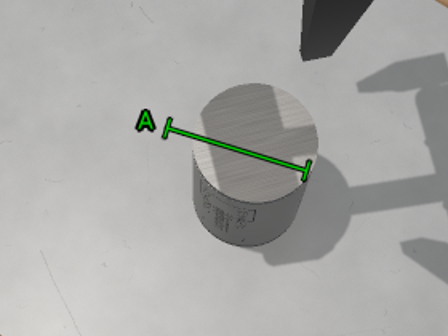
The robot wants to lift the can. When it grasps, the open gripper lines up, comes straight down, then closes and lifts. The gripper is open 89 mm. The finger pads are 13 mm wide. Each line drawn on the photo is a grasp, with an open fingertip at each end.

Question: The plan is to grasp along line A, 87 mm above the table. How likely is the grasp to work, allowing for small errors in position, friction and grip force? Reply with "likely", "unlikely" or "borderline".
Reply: unlikely
